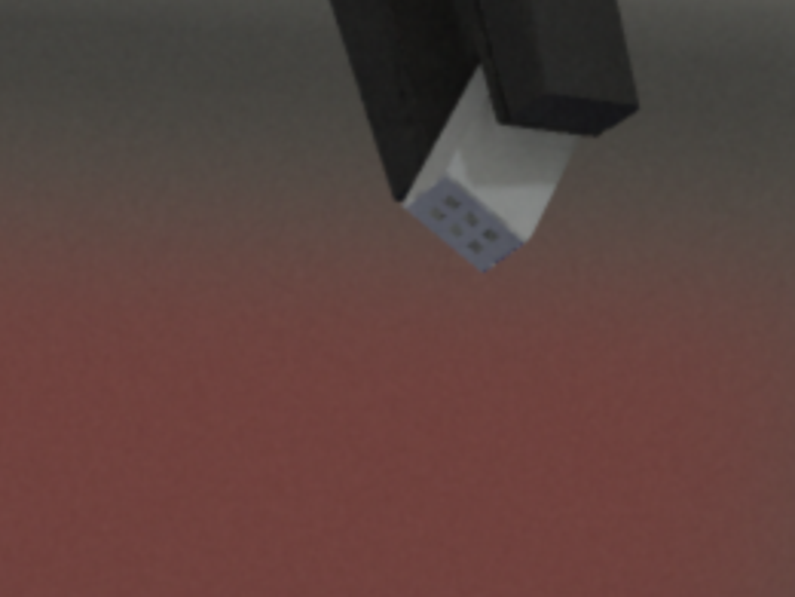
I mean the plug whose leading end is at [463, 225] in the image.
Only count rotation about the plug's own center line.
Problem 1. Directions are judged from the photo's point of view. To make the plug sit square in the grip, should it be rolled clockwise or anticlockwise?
clockwise
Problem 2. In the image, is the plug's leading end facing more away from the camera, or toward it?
toward
